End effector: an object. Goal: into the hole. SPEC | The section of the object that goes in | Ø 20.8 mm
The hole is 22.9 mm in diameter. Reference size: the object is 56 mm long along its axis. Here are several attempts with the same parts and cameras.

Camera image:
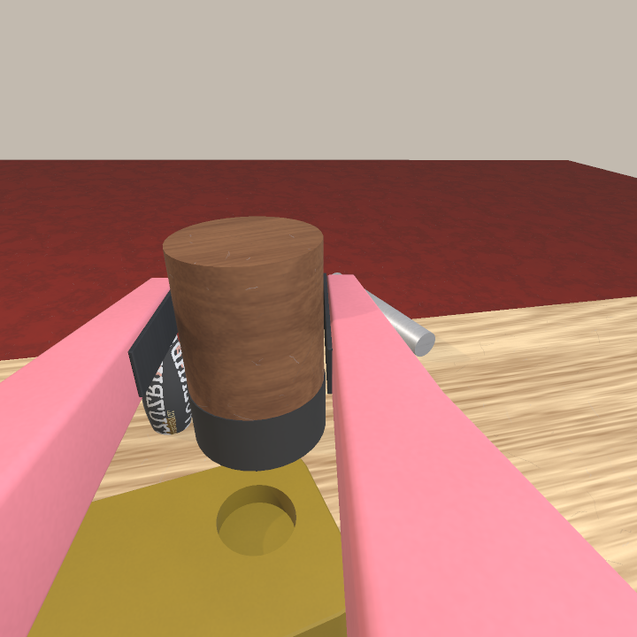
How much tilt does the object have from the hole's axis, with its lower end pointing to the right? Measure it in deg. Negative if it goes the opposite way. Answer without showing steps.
3
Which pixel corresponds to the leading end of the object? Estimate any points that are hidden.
(263, 445)
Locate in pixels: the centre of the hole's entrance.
(256, 517)
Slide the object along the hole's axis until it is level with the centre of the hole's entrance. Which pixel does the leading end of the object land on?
(264, 518)
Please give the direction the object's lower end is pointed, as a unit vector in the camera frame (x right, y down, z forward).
[0.02, 0.89, 0.46]

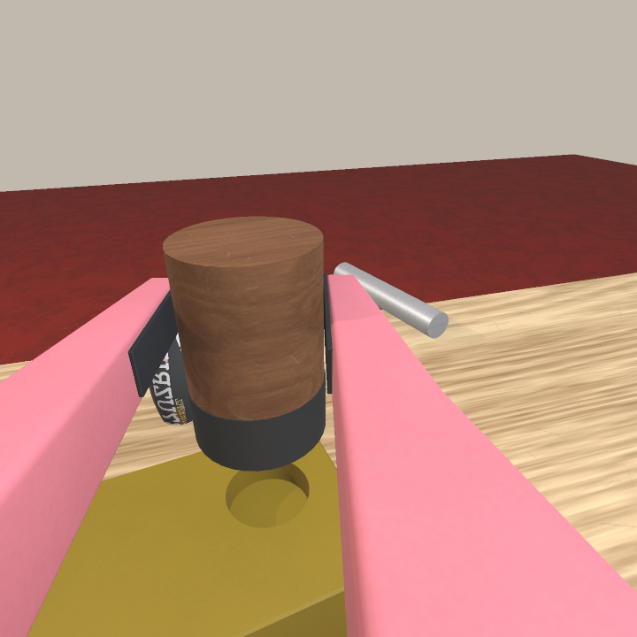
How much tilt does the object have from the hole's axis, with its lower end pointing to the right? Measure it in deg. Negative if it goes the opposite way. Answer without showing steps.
0
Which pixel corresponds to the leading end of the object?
(263, 445)
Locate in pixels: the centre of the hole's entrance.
(267, 490)
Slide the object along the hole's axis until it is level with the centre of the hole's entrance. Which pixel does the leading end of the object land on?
(267, 490)
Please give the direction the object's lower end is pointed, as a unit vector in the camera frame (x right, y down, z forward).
[0.02, 0.89, 0.46]

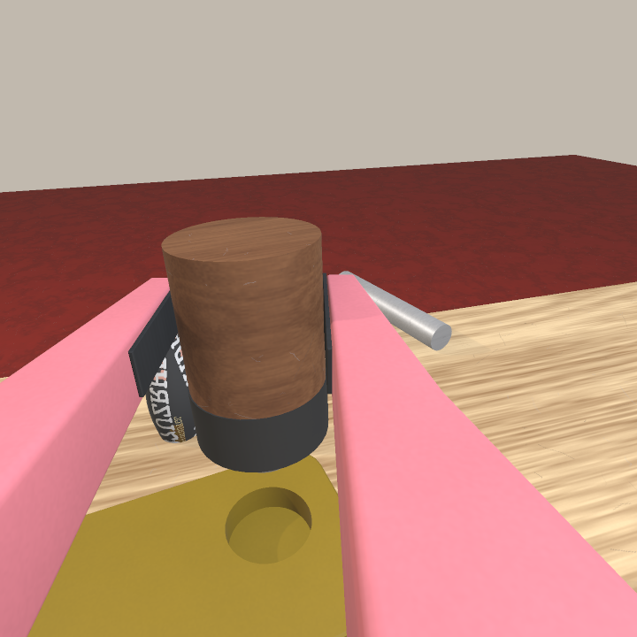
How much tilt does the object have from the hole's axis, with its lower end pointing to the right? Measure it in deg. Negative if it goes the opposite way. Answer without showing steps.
1
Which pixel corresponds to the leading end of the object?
(266, 449)
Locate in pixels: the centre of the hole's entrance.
(268, 522)
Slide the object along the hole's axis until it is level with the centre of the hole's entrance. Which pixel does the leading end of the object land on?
(271, 505)
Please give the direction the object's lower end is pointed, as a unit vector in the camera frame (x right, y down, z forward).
[0.04, 0.90, 0.43]

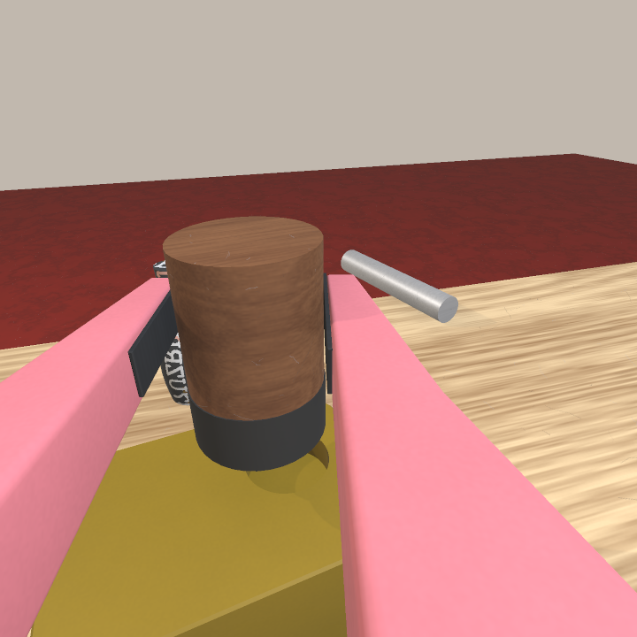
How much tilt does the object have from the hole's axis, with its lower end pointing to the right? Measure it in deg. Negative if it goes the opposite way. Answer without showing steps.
0
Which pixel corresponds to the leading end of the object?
(263, 445)
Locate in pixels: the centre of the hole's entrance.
(287, 458)
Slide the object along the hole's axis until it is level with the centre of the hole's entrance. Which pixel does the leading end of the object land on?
(265, 468)
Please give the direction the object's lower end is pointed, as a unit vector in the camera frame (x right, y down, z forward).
[0.02, 0.89, 0.46]

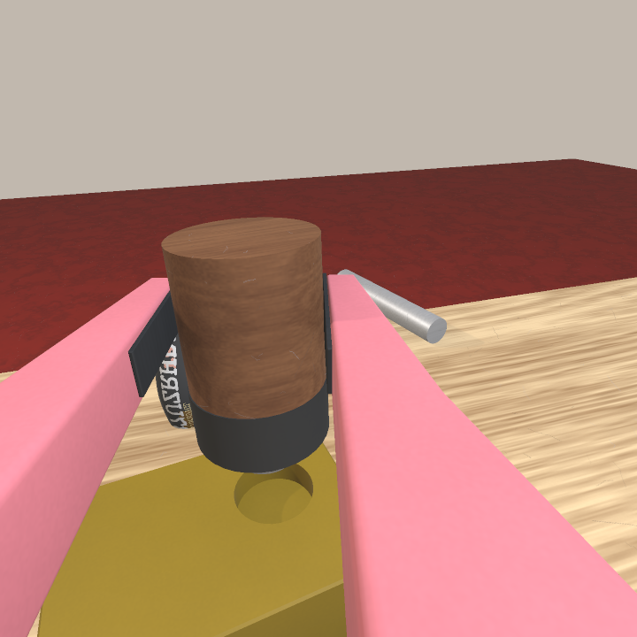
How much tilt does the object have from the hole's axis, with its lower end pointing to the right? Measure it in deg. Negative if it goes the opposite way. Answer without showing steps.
1
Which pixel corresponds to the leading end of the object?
(266, 450)
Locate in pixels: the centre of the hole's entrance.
(273, 489)
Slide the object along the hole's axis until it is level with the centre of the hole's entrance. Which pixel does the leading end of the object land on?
(272, 510)
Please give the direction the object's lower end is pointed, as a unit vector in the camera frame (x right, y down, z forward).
[0.04, 0.91, 0.41]

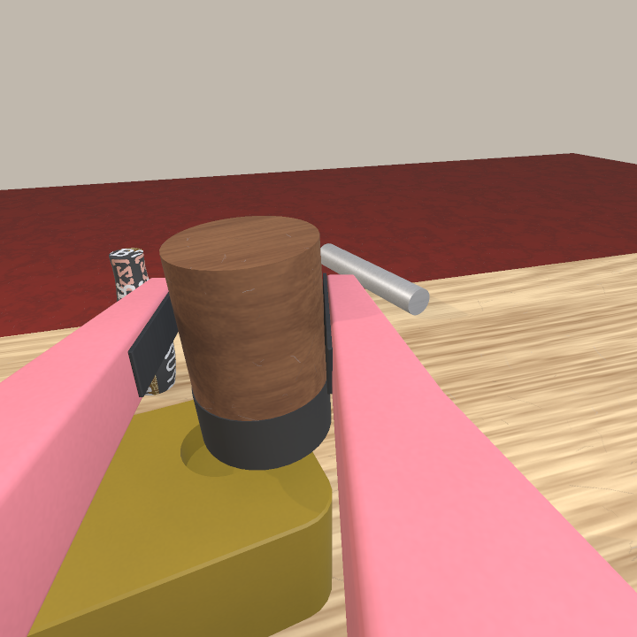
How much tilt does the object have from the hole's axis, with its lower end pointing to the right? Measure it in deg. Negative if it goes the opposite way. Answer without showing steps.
3
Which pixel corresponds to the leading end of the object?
(271, 443)
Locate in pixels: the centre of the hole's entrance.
(224, 443)
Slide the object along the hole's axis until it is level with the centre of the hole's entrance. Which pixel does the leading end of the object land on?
(271, 453)
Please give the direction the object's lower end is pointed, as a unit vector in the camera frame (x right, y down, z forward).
[0.06, 0.88, 0.48]

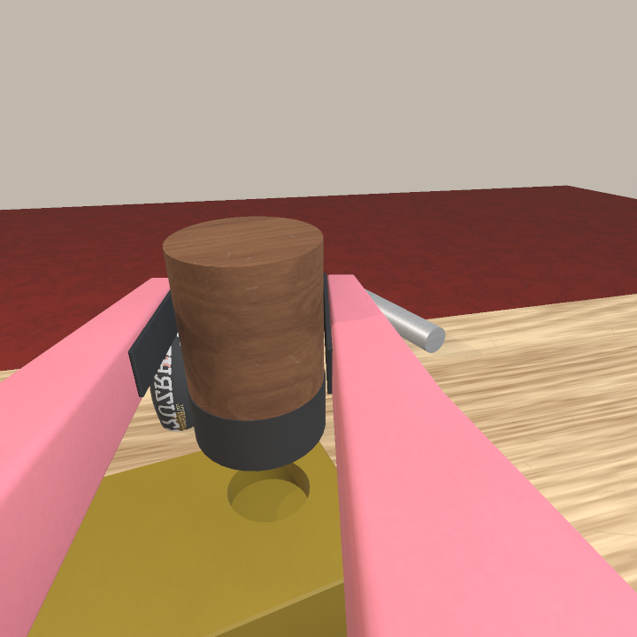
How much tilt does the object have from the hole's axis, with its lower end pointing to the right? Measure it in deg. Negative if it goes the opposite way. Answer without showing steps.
2
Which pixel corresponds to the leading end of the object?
(263, 445)
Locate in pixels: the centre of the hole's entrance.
(268, 487)
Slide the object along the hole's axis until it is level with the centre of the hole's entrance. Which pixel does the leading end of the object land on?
(266, 495)
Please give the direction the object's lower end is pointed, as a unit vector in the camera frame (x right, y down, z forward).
[0.02, 0.89, 0.46]

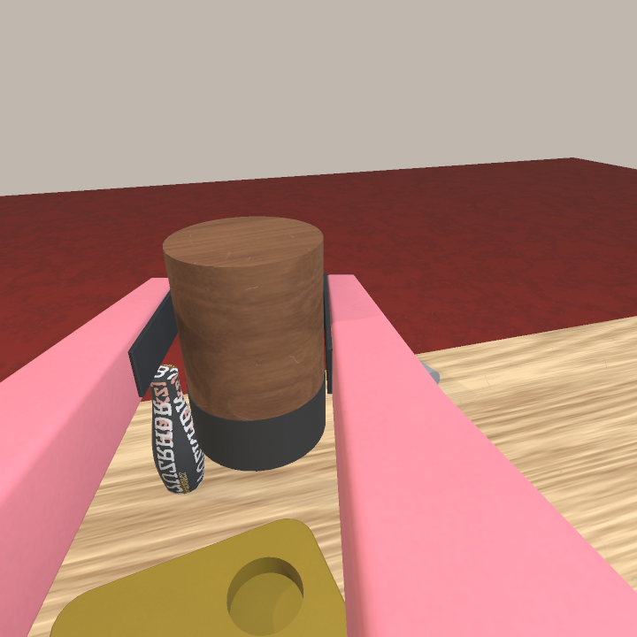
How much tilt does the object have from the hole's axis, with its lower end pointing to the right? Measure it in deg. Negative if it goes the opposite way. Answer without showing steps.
0
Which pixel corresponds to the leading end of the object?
(263, 445)
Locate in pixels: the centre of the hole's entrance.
(265, 593)
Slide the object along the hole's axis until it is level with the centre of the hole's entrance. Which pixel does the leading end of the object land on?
(275, 572)
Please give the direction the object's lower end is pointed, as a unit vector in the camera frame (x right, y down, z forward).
[0.02, 0.89, 0.46]
